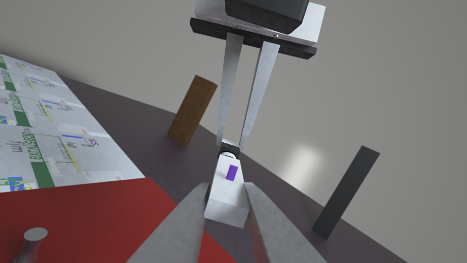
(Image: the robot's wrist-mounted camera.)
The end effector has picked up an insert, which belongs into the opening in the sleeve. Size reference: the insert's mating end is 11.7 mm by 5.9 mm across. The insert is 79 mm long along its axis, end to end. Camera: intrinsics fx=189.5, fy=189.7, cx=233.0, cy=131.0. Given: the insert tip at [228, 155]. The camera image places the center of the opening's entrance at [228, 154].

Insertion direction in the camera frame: [-0.01, -0.15, 0.99]
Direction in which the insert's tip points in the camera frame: [-0.01, -0.15, 0.99]
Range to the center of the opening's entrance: 15.3 cm

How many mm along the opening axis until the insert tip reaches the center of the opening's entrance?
Unclear at this size: probably 0 to 6 mm. A closer look would help.
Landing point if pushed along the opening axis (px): [228, 155]
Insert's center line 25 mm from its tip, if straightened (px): [228, 166]

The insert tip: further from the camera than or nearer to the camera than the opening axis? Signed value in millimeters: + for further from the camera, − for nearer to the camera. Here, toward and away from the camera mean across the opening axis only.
0

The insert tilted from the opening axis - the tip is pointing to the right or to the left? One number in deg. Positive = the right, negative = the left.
0

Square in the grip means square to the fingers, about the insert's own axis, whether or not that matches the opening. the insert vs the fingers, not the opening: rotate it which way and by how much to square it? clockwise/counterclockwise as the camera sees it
counterclockwise, 17°

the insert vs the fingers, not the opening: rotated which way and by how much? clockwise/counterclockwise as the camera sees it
clockwise, 17°
